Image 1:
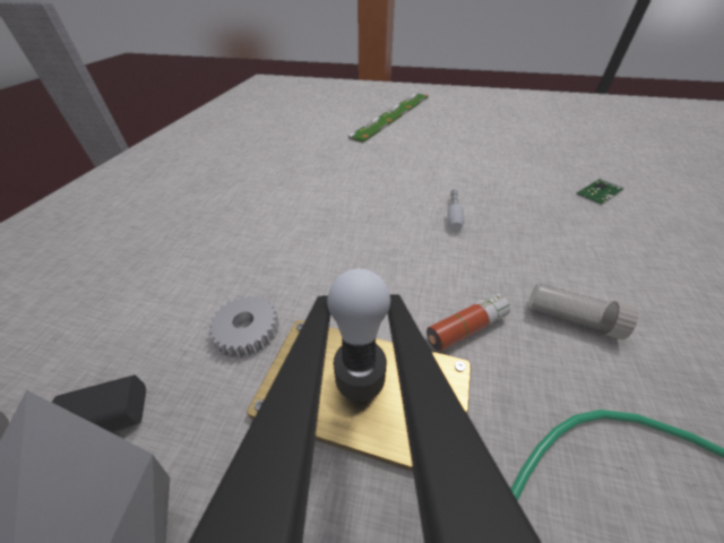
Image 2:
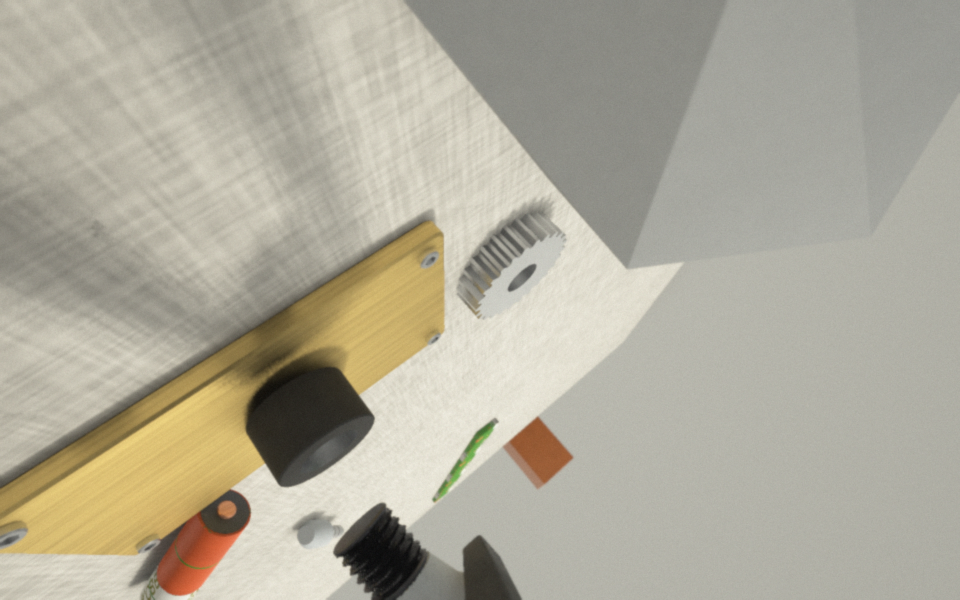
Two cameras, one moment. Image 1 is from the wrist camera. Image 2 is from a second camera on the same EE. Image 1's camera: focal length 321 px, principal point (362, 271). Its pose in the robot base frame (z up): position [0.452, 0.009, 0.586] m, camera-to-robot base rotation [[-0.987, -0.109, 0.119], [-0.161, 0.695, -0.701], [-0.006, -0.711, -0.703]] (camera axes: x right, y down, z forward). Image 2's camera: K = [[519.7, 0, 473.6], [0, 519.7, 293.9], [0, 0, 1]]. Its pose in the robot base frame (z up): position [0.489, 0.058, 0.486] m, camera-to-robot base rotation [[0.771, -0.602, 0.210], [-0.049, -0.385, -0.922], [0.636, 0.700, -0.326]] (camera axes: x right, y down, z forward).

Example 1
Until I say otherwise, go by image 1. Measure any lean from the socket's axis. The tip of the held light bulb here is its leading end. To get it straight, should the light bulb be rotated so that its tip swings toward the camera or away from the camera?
Away from the camera

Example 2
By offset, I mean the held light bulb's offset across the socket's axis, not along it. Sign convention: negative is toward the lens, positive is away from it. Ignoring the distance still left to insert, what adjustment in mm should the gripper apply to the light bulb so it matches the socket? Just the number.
11

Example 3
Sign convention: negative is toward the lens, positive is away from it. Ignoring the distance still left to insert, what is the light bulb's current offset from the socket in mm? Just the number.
-11

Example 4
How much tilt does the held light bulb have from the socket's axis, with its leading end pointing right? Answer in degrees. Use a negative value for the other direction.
-1

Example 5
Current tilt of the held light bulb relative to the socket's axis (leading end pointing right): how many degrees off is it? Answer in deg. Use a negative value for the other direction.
-1

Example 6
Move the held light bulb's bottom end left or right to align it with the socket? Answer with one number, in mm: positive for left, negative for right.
-1
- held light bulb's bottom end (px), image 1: (358, 361)
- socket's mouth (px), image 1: (360, 361)
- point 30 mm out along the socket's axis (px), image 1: (359, 323)
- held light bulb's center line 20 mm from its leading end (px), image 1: (358, 320)
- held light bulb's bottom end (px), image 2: (358, 526)
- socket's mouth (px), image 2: (329, 451)
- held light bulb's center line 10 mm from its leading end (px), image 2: (390, 563)
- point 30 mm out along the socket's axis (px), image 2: (405, 562)
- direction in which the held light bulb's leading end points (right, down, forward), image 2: [-0.65, -0.76, 0.00]
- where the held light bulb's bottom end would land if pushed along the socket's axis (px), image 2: (308, 450)
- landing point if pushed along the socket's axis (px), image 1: (359, 383)

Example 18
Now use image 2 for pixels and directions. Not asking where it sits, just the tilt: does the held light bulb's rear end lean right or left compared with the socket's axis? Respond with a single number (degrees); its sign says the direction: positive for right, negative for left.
+6
